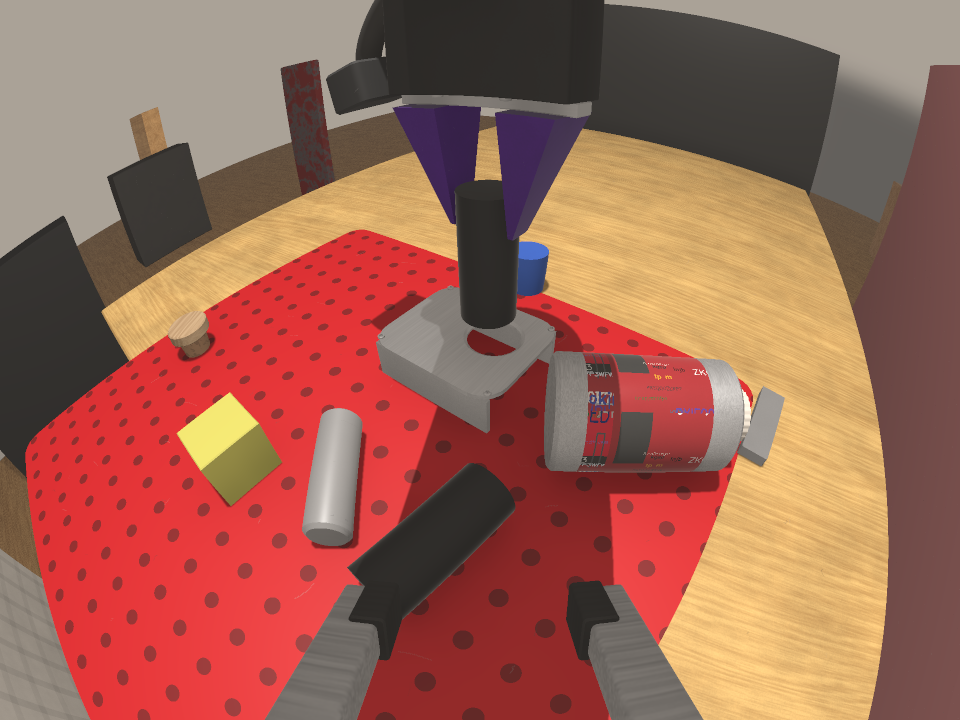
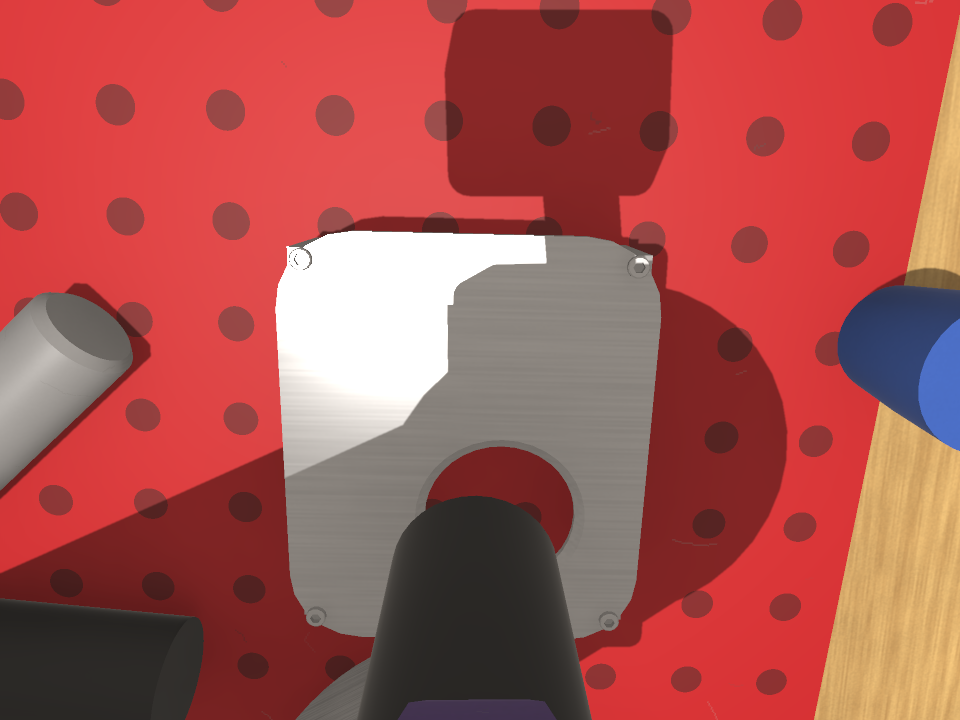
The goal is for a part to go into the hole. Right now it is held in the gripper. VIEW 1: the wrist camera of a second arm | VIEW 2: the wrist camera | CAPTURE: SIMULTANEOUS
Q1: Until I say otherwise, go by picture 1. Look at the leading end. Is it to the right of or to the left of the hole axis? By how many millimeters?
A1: left, 3 mm
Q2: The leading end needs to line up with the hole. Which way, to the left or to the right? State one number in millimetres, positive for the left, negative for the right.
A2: -3
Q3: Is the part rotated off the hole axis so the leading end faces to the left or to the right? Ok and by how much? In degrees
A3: 0°
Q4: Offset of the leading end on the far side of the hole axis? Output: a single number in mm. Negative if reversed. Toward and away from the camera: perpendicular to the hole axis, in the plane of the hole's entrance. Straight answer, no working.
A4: -4
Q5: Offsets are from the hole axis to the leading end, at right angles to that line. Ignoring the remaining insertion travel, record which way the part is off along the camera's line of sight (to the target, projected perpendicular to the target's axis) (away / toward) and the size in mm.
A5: Toward, 4 mm
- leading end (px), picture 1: [488, 312]
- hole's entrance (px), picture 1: [494, 335]
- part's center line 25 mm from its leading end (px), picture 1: [488, 273]
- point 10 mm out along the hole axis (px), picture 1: [494, 322]
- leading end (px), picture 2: [474, 571]
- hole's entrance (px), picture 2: [499, 519]
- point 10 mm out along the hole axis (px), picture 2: [501, 544]
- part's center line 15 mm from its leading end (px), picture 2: [474, 623]
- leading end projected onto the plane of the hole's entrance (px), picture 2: [474, 518]
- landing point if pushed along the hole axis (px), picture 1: [488, 340]
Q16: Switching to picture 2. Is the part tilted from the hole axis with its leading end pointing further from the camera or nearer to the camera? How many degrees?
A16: 0°
